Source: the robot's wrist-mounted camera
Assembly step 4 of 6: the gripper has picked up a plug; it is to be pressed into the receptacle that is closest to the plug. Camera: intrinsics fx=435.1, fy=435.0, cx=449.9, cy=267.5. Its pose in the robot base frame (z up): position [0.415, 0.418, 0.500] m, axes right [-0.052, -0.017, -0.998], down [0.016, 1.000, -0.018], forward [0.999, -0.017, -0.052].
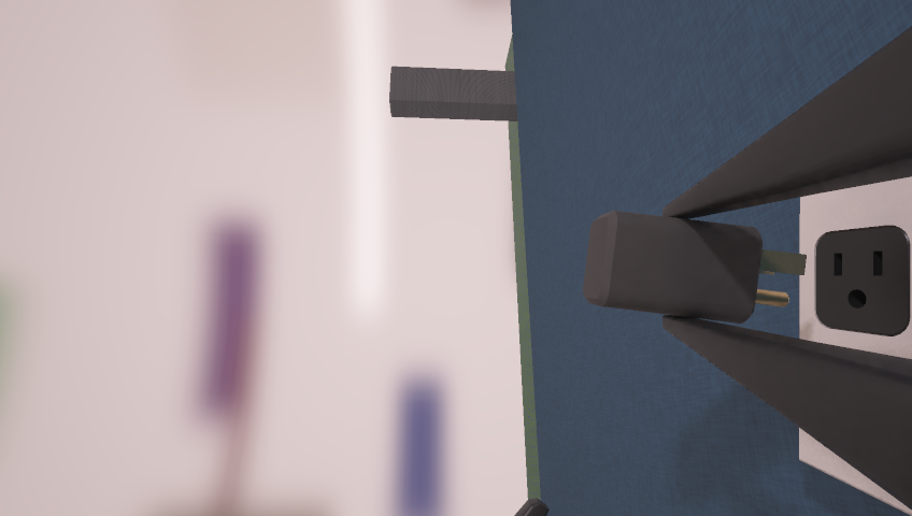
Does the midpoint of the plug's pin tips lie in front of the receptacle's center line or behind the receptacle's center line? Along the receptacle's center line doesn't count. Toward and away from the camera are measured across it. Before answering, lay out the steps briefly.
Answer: Tip at (787, 281), receptacle at (856, 280)
Gap along the axis ≈ 21.6 mm
Pushed straight in, it lands at (851, 282)
Its miss has a component of 5.3 px away from the viewer
Scale that way ≈ 3.08 px/mm
Offset = 5.3 / 3.08 = 1.7 mm
=> behind
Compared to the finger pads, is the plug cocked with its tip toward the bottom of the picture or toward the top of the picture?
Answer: down
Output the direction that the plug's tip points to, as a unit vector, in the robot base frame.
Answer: [-0.08, 0.11, -0.99]
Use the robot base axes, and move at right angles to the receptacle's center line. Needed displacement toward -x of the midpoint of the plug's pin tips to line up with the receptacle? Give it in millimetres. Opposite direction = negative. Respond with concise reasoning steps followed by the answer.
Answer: Move toward the bottom of the picture ≈ -0.8 mm, along [0.00, 1.00, 0.00]
Move away from the viewer ≈ -1.7 mm, along [1.00, 0.00, 0.00]
x: -0.8 × 0.0 + -1.7 × 1.0 = -1.7 mm
=> +1.7
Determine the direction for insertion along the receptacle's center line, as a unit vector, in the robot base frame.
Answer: [0.00, 0.00, -1.00]
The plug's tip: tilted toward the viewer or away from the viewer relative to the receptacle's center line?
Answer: toward
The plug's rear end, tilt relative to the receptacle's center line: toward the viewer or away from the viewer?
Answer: away
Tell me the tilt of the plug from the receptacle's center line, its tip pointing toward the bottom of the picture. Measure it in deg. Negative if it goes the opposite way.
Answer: +6
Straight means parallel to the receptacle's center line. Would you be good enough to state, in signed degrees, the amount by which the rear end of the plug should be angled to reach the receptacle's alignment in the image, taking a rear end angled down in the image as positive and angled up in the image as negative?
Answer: +6°
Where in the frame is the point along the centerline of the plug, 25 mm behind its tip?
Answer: (707, 271)
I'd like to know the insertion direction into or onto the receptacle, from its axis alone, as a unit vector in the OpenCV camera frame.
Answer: [1.00, 0.02, 0.05]
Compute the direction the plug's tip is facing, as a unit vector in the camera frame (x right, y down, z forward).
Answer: [0.99, 0.12, -0.03]
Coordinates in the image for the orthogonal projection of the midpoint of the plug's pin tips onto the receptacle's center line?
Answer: (791, 279)
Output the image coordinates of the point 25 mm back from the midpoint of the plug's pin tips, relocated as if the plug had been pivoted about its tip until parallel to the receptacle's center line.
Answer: (710, 280)
